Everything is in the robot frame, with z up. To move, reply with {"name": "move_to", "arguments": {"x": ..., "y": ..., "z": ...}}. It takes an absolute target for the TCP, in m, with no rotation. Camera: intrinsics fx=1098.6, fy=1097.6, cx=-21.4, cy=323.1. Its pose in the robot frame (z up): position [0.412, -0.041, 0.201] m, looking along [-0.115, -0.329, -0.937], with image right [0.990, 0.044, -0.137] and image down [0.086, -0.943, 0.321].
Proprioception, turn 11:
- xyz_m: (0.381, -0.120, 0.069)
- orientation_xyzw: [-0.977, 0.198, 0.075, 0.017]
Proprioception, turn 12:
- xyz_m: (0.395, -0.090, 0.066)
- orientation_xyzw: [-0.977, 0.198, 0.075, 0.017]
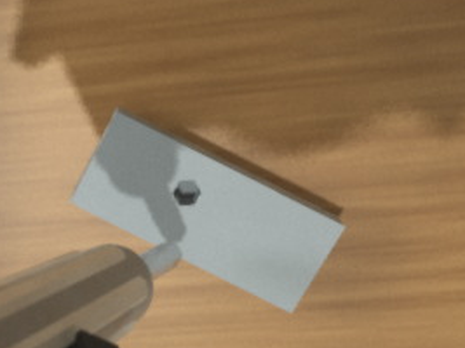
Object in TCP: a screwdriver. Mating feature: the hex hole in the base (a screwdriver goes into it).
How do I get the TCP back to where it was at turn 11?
{"name": "move_to", "arguments": {"x": 0.381, "y": -0.120, "z": 0.069}}
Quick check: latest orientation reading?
[-0.977, 0.198, 0.075, 0.017]
